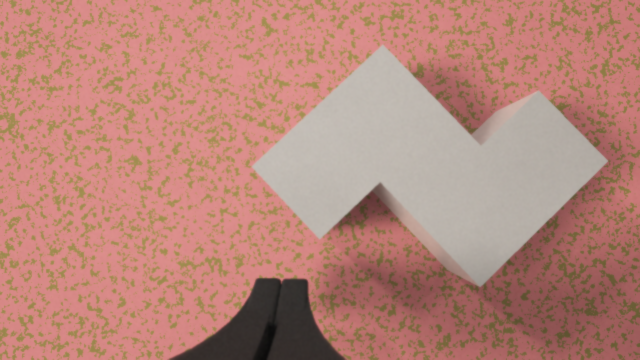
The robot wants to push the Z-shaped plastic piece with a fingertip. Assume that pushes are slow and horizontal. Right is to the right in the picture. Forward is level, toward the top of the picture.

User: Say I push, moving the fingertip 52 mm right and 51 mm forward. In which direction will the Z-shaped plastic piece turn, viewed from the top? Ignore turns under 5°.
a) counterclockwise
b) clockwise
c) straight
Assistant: c
